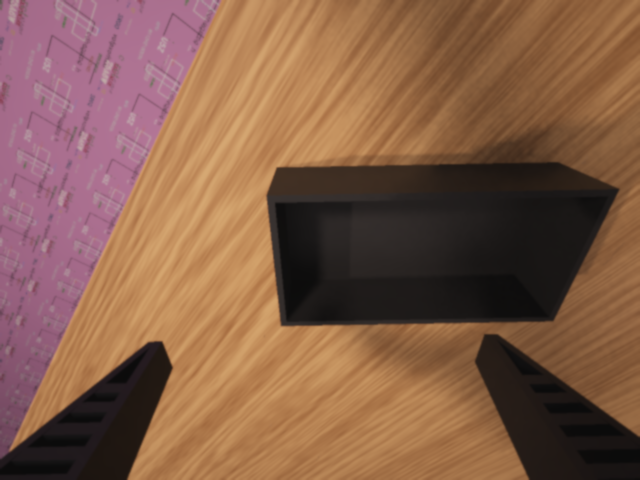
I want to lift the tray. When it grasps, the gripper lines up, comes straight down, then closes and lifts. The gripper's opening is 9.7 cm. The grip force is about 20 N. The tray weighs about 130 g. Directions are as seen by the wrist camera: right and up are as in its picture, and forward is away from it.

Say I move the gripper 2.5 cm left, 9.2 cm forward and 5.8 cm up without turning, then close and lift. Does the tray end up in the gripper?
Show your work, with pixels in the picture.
Open fingertips: (200, 203) and (360, 200)
Their height above the table: 2.0 cm
Way in: clear.
The fingers overlap it by 2.7 cm from their tips.
Width at the pads: 0.3 cm
Once gripped, the pads press on it head-on.
Weight: about 130 g
Center of mass: (414, 240), 9.3 cm horizontally from the middle of where it's gripped
The pads can hold that.
Answer: Yes.

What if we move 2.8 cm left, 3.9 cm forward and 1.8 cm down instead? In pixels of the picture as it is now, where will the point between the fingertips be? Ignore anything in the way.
(258, 361)

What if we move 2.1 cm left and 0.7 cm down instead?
(254, 374)
